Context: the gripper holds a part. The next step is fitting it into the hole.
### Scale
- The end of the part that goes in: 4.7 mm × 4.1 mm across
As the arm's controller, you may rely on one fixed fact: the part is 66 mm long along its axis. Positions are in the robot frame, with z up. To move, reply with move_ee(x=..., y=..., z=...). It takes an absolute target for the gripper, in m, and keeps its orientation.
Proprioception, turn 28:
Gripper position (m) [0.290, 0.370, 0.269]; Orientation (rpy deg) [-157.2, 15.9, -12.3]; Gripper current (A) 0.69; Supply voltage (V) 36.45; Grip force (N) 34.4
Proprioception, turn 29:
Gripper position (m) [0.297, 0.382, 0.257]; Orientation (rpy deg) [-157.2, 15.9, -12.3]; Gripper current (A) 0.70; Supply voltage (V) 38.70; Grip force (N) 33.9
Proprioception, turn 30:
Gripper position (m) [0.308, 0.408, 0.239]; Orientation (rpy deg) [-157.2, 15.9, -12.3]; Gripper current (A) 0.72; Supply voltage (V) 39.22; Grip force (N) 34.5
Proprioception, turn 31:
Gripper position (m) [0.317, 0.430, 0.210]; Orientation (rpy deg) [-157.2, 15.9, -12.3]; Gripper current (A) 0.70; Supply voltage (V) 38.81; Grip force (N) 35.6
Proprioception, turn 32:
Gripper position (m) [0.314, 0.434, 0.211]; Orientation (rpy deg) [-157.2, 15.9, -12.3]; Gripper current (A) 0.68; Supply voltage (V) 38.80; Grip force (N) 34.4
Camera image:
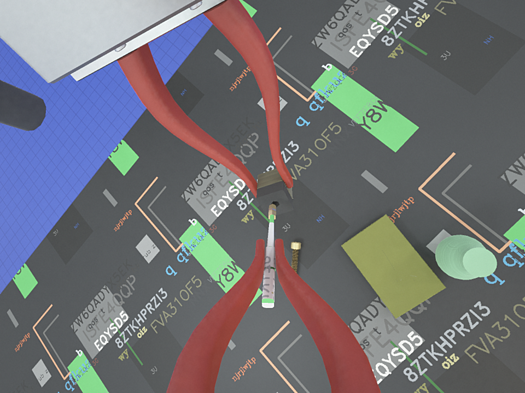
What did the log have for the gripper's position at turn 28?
[0.290, 0.370, 0.269]
